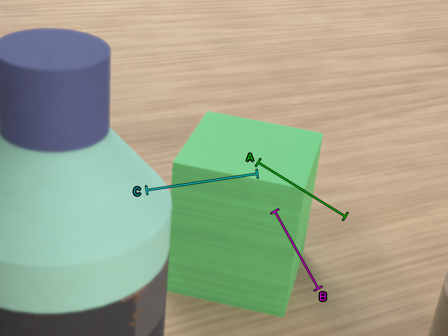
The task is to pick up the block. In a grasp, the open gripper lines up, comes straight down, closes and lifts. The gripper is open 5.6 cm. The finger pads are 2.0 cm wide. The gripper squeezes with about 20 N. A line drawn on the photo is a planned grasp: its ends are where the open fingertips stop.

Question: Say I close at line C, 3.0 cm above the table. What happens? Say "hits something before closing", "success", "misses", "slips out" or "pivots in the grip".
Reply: slips out
